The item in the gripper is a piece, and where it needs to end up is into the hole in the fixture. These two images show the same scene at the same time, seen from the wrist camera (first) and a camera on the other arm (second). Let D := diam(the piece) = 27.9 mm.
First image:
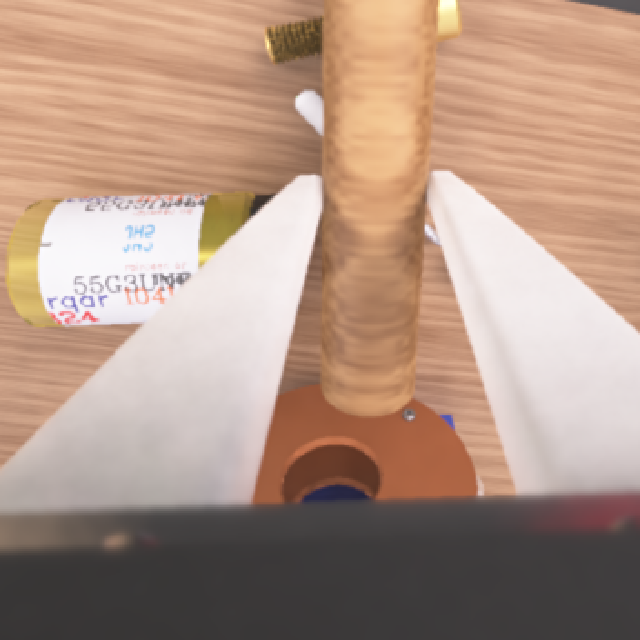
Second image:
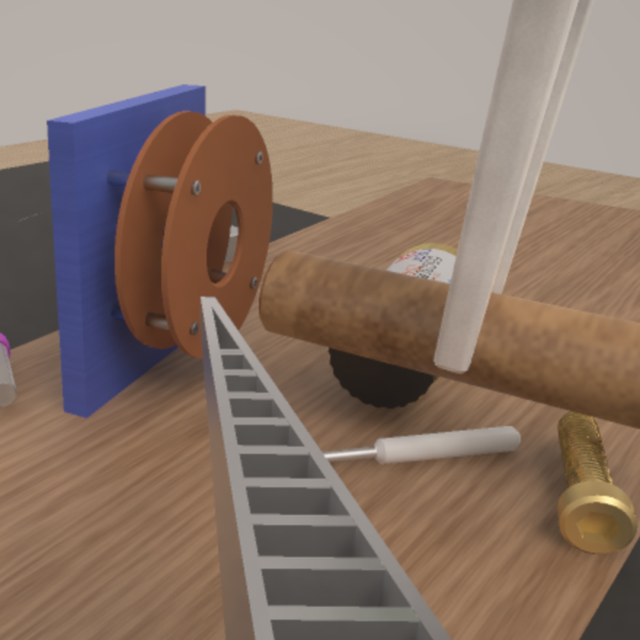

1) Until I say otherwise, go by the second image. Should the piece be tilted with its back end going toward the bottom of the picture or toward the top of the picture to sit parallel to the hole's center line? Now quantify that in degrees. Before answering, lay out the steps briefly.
Leading end at (275, 290)
50 mm back along its center line: (424, 325)
If it were straight, that would be at (428, 318)
The difference has a component of 7.7 px toward the bottom of the picture
At about 3.29 px/mm, that's 7.7 / 3.29 = 2.3 mm
Its back end leans asin(2.3 / 50) = 3° that way, so its leading end points toward the top of the picture
So: Up, 3 degrees
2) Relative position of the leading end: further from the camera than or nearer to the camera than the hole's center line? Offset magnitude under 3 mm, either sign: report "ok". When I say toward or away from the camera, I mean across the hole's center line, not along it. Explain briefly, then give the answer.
The second image: leading end at (275, 290), hole at (225, 244)
The first image: leading end at (367, 387), hole at (331, 476)
Let g be the gap along the axis, d the offset away from the second image's camera, and s the offset downward in the second image
s ≈ 12.7 mm
In the second image it looks 18.8 mm out along the axis: 0.92 g + 0.4 d - 0.01 s = 18.8
In the first image it looks 12.5 mm across the axis (right is positive): -0.9 d + 0.43 s = 12.5
Solving: g = 24.0 mm, d = -7.8 mm
So: Nearer
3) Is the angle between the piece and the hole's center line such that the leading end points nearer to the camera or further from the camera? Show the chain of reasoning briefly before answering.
If it were straight, the piece would be seen about 70° from end-on
It's seen about 68° from end-on
Its back end leans 70 - 68 = 2° nearer to the camera, so its leading end points further from the camera
So: Further
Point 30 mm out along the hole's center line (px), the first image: (325, 394)
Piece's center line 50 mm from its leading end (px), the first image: (373, 234)
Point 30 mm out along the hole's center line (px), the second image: (306, 257)
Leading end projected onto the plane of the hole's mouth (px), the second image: (210, 278)
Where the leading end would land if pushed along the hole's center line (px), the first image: (370, 450)
